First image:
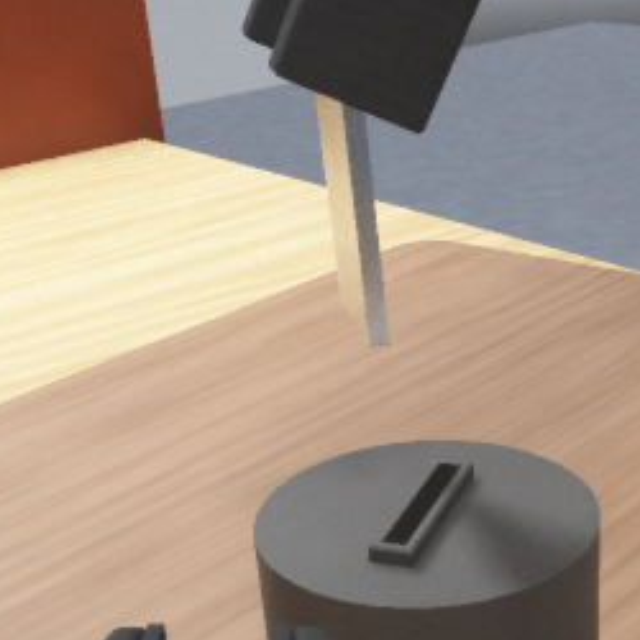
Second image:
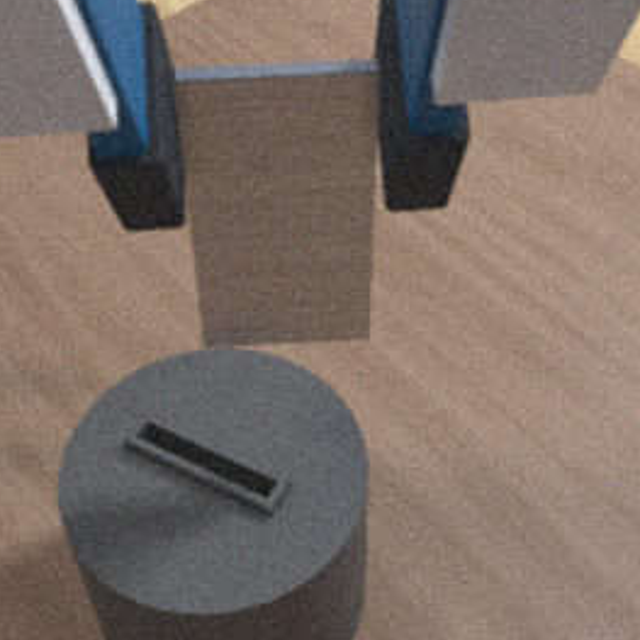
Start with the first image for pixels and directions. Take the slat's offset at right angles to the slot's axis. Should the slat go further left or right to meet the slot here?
right
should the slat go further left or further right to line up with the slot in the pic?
further right
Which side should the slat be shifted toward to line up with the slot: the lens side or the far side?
the lens side
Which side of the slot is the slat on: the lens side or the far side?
the far side
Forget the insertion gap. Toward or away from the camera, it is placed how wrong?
Too far away from the camera
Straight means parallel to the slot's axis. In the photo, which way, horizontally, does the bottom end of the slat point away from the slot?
Right
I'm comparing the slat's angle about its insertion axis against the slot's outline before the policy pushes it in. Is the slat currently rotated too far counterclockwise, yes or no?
Yes.
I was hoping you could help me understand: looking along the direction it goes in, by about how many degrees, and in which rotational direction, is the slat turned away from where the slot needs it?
32.3° counterclockwise
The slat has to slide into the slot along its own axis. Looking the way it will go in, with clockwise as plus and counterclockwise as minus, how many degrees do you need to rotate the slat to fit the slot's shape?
+32.3°
